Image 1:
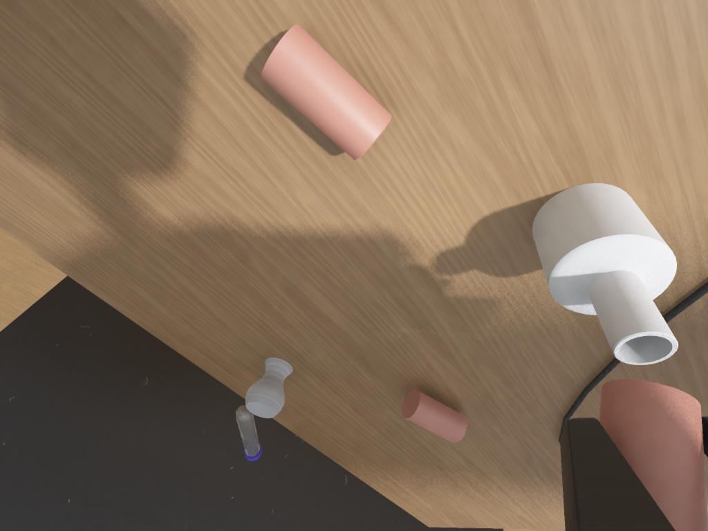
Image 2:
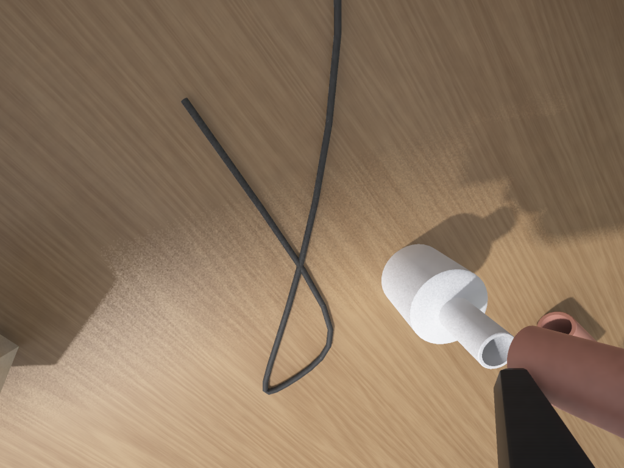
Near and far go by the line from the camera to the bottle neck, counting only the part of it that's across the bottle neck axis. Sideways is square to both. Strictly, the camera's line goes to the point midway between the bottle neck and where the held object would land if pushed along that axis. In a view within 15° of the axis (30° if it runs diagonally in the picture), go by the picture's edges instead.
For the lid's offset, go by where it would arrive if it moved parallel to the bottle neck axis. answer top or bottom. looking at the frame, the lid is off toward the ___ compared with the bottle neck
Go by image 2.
top
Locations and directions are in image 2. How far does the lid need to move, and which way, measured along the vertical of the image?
3.6 mm toward the bottom
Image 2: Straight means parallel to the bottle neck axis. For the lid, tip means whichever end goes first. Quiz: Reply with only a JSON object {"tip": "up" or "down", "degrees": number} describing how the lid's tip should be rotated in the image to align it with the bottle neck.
{"tip": "up", "degrees": 21}
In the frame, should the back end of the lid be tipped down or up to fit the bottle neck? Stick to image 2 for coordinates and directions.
down
